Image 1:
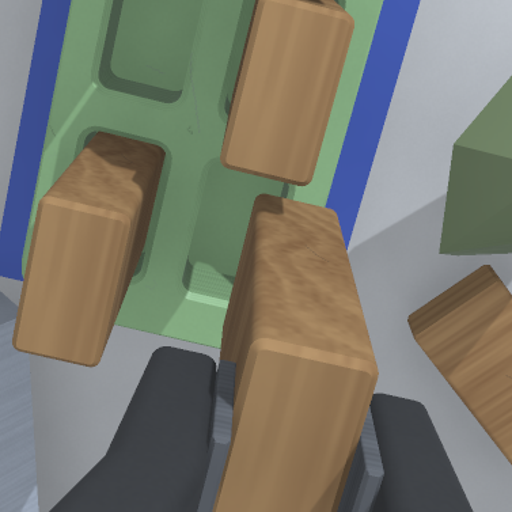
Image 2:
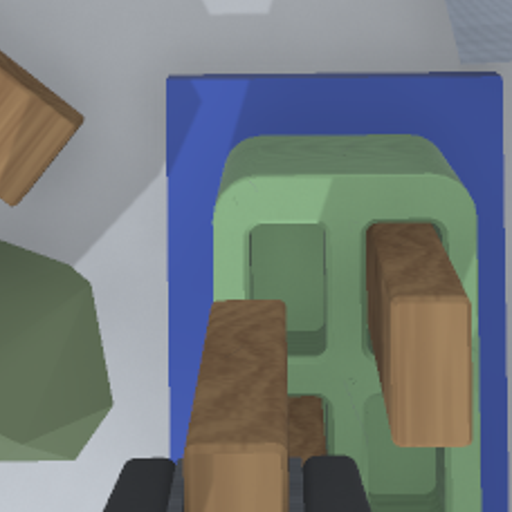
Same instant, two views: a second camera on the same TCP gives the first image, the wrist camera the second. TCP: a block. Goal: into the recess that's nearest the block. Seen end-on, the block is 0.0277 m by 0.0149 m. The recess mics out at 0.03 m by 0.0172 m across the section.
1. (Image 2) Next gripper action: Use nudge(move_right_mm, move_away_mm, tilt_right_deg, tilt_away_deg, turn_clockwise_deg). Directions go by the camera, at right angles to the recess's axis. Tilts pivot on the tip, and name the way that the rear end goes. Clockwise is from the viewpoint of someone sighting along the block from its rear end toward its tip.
nudge(7.6, -5.4, 0, 0, 0)
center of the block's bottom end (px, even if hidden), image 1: [279, 271]
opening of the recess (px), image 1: [234, 236]
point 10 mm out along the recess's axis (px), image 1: [233, 252]
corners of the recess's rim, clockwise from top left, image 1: [211, 159], [292, 179], [256, 309], [178, 291]
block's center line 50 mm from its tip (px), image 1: [285, 416]
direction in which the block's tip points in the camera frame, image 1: [0.00, -0.27, 0.96]
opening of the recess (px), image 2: [288, 292]
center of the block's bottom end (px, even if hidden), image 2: [249, 368]
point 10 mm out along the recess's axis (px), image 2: [288, 308]
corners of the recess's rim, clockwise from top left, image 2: [249, 225], [325, 224], [327, 358], [250, 359]
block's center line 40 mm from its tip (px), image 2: [242, 472]
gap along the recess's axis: 28.5 mm
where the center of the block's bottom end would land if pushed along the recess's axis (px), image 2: [253, 315]
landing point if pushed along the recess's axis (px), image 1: [276, 222]
